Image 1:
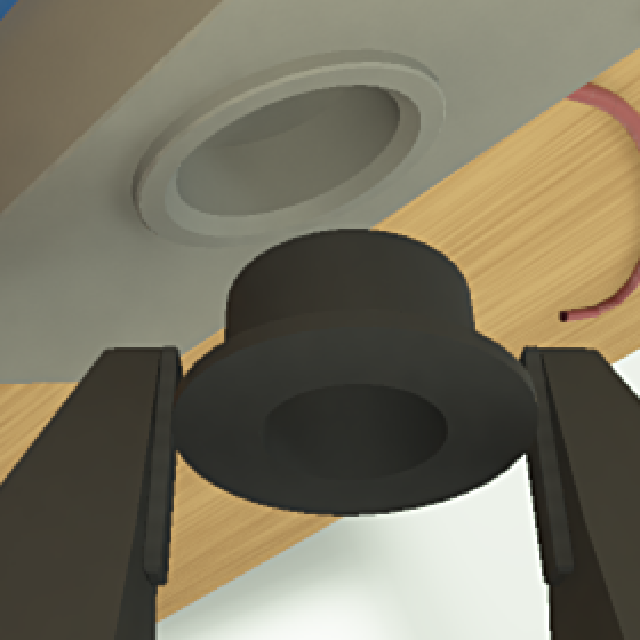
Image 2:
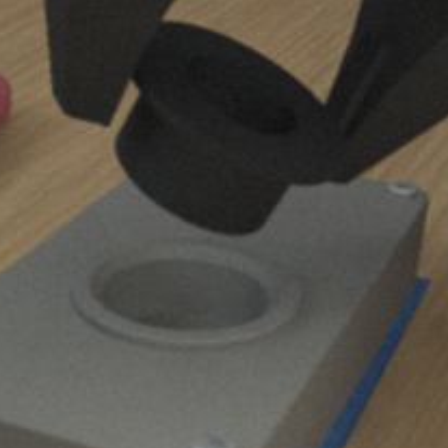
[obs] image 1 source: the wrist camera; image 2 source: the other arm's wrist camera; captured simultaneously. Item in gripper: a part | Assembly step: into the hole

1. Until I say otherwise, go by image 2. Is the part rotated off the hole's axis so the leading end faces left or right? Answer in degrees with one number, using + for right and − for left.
-25
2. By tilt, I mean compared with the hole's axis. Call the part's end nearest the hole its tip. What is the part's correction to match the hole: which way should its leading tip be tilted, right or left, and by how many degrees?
Right, 25 degrees
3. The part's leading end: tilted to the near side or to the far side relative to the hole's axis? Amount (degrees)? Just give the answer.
Far side, 9 degrees
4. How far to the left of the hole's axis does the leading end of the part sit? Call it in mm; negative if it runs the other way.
-0.2
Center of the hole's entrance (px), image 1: [295, 168]
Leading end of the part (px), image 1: [348, 311]
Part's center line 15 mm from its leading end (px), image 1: [353, 423]
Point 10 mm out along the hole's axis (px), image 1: [322, 239]
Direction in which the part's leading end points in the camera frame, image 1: [0.00, -0.77, 0.64]
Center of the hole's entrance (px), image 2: [185, 284]
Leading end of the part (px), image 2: [192, 177]
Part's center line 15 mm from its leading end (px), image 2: [237, 102]
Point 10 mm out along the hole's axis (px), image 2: [188, 231]
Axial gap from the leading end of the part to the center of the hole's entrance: 19.5 mm
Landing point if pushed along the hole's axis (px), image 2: [186, 284]
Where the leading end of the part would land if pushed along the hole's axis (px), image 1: [293, 169]
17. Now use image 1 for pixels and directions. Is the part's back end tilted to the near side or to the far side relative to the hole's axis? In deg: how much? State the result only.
Near side, 22 degrees
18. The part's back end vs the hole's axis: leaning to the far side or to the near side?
Near side
